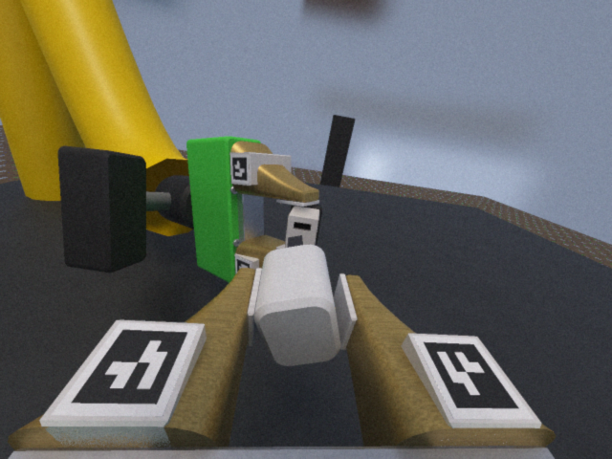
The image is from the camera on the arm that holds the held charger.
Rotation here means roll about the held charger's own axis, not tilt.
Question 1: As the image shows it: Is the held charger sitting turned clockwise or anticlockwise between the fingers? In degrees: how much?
Anticlockwise, 17°
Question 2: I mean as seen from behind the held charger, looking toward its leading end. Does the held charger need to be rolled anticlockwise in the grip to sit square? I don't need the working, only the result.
No
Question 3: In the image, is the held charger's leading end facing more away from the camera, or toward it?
Away
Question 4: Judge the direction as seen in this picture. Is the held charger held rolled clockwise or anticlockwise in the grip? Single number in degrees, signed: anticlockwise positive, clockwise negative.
17
